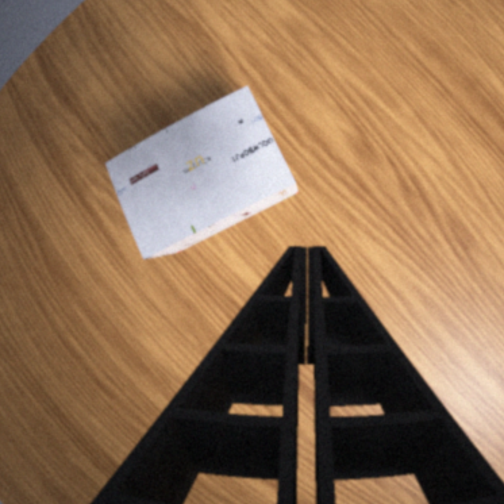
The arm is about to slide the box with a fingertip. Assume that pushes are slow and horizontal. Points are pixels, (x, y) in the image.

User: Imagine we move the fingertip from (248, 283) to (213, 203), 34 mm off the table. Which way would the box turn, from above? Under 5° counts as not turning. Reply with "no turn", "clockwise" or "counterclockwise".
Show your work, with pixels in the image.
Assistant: In the image, it goes mostly up.
The center of mass is at (207, 178). Projected to the push's height, it's at (203, 176).
The push's line passes through the center of mass.
Pushing up, through the center of mass, slides it with almost no turn.
Answer: no turn
